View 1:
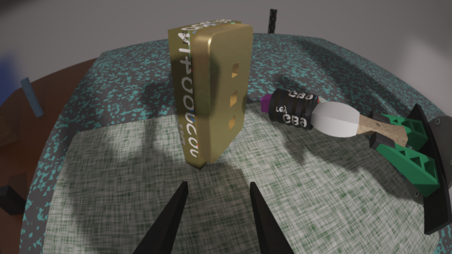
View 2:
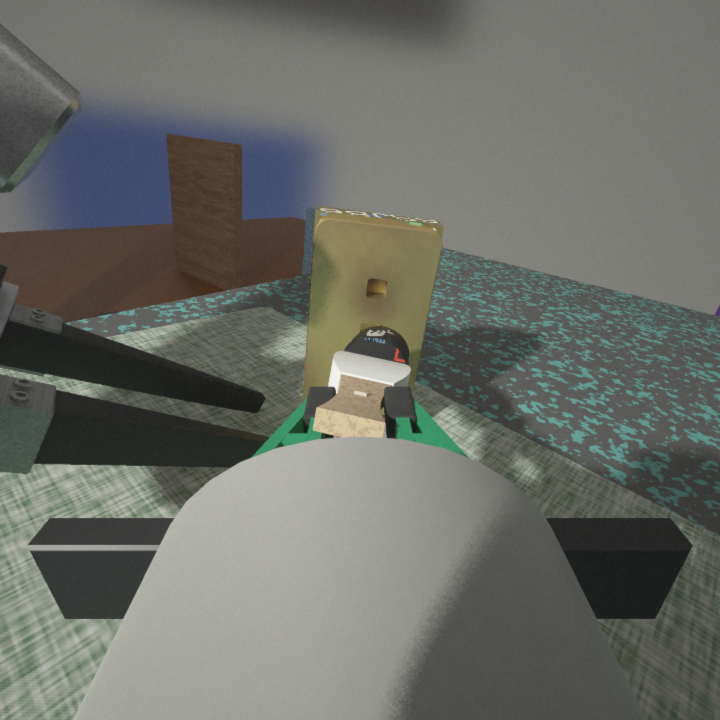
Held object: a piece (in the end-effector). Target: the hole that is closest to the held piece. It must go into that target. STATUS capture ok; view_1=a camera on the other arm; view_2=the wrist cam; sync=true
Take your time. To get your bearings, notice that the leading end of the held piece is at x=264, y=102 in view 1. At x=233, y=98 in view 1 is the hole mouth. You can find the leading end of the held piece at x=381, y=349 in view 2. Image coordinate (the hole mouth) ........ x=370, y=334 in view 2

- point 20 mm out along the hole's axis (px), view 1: x=259, y=107
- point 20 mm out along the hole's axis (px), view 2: x=371, y=351
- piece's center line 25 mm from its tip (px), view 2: x=376, y=360
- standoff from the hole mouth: 21.8 mm
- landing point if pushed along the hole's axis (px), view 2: x=379, y=329
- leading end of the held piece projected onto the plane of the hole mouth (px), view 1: x=236, y=93

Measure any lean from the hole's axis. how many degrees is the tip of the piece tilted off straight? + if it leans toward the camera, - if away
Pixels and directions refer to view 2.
-15°

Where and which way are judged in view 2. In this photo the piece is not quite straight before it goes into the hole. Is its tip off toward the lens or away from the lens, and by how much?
Away from the lens, 15°

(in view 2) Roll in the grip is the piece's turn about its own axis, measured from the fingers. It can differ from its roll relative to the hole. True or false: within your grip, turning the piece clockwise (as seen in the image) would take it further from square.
True

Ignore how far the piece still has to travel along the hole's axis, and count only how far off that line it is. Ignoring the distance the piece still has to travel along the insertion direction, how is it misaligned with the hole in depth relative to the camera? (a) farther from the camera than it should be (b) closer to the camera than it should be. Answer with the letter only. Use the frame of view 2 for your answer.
b

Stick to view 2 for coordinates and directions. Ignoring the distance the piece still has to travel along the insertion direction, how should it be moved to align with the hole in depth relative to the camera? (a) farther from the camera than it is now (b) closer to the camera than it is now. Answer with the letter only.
a
